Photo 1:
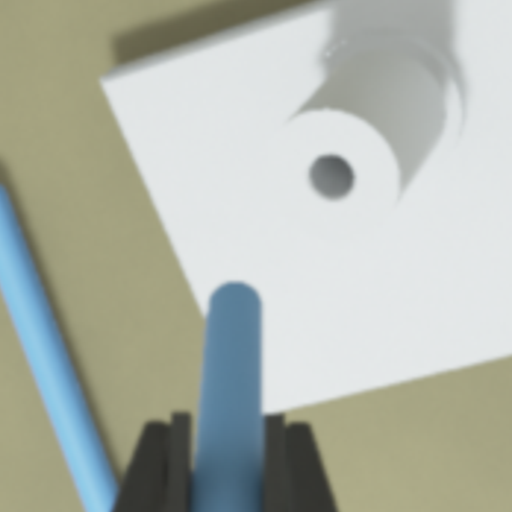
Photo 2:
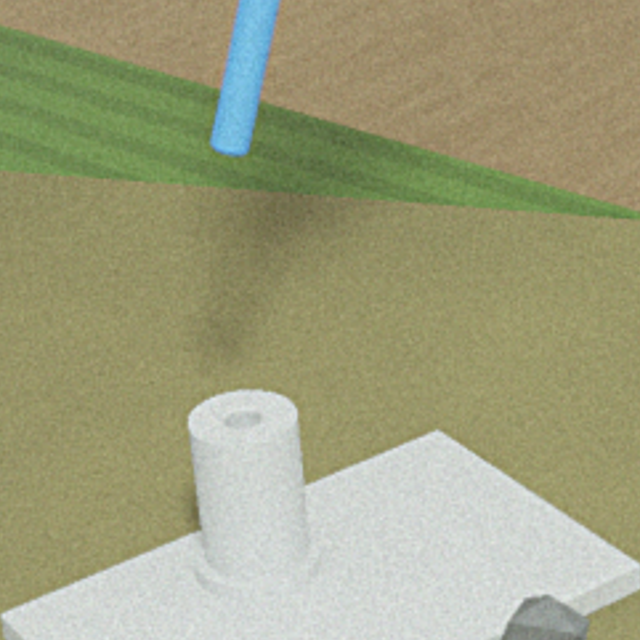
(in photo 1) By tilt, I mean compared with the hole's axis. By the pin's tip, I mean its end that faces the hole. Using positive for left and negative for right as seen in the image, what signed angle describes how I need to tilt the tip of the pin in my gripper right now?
-18°
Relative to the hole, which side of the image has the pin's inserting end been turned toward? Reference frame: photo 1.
Left
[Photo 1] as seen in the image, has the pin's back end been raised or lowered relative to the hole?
it's been raised.
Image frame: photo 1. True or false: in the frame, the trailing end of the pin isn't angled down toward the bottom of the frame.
True
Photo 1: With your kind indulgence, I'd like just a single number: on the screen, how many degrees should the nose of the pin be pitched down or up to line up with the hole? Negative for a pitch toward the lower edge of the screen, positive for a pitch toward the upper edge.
+6°
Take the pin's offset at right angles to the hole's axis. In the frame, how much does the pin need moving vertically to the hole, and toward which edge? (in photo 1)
2.8 mm, toward the bottom edge
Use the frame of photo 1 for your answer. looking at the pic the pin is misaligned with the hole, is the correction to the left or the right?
to the left
